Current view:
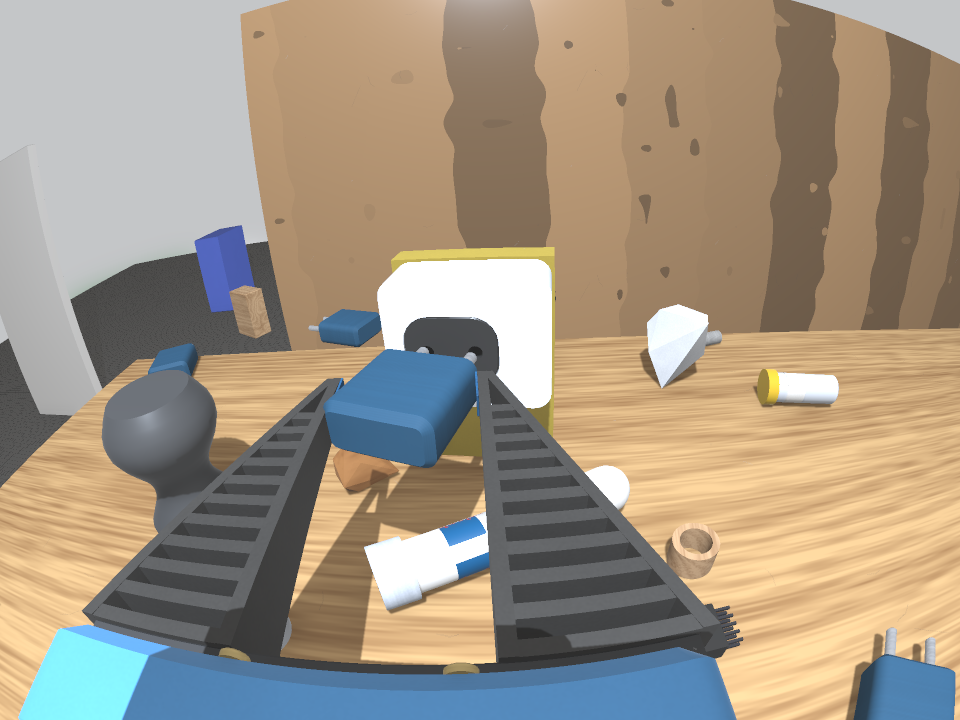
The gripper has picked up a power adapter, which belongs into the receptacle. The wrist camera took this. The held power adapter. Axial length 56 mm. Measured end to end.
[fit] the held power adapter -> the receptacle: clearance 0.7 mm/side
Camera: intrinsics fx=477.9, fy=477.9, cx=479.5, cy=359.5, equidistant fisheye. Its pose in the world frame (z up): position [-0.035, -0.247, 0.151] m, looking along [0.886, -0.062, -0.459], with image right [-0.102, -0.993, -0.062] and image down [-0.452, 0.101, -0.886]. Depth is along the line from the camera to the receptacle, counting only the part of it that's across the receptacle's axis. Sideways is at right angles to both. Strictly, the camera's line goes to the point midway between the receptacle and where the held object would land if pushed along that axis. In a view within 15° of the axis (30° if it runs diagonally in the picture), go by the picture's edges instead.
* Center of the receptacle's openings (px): (450, 352)
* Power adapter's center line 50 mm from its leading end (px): (383, 426)
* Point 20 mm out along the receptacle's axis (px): (440, 378)
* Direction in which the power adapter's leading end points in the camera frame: [0.32, -0.43, 0.85]
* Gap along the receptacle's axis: 5 mm
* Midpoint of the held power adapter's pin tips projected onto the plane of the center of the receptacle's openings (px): (450, 347)
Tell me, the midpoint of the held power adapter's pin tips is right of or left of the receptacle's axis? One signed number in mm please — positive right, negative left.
-1
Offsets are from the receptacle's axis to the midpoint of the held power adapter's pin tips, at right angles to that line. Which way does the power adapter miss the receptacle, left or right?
left
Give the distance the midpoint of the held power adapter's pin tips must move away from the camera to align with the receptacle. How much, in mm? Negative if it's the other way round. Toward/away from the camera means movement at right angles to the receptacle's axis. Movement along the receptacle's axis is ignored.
2
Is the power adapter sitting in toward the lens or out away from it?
in
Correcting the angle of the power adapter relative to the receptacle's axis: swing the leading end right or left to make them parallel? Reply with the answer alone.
Left
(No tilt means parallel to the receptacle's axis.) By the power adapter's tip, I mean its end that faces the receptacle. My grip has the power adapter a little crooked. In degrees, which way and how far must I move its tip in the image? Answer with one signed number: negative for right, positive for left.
10°
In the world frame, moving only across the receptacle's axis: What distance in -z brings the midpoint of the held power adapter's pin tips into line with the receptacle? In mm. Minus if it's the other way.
2
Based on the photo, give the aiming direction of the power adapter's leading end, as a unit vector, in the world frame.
[0.91, -0.41, -0.03]
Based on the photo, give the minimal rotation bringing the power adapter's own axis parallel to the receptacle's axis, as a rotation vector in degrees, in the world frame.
[0, -2, 10]
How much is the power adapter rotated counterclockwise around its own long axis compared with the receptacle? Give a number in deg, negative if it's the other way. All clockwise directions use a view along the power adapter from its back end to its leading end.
-2
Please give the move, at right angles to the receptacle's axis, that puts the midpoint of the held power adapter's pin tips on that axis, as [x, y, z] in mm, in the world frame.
[0.0, 0.0, -2.2]
